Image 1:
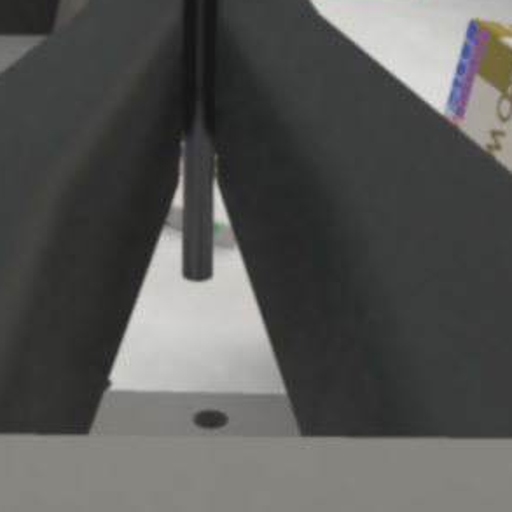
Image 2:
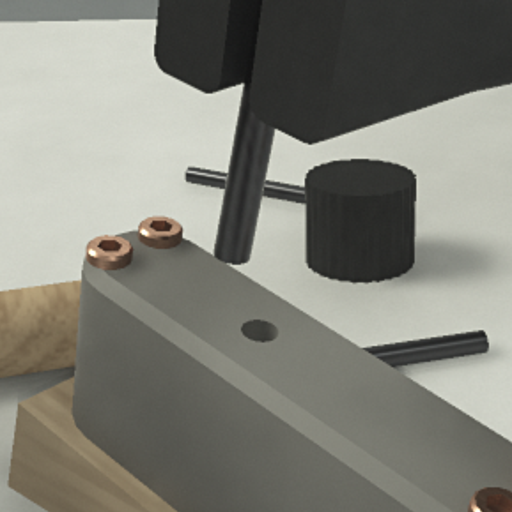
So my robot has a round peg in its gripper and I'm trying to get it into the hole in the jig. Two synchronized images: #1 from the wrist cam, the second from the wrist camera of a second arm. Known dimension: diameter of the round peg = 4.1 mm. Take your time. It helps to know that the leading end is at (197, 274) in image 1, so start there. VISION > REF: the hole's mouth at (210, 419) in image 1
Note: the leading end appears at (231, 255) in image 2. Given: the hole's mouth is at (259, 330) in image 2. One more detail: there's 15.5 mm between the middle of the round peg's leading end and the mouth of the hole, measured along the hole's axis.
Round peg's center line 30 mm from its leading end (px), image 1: (199, 57)
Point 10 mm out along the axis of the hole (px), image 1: (211, 347)
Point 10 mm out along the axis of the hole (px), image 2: (270, 261)
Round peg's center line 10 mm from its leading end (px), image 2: (247, 173)
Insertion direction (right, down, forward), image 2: [-0.15, 0.88, 0.46]
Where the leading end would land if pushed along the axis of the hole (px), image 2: (216, 368)
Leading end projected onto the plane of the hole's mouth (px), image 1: (196, 382)

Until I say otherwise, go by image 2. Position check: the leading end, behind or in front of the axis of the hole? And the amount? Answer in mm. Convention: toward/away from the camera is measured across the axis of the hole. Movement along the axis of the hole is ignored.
In front, 9 mm

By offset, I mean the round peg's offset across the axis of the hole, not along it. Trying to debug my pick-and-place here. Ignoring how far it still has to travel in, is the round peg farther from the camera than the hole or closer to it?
Closer

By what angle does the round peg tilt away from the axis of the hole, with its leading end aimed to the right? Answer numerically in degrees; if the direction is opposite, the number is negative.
-2

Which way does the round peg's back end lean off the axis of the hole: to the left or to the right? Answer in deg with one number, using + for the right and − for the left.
2

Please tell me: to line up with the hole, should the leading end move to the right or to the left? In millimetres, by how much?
Right, 4 mm

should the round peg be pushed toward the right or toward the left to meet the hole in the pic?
toward the right

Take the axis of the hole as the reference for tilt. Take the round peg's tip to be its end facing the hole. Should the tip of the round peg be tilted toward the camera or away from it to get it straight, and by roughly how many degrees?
Away from the camera, 3°

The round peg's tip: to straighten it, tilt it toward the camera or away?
Away, by 3°.
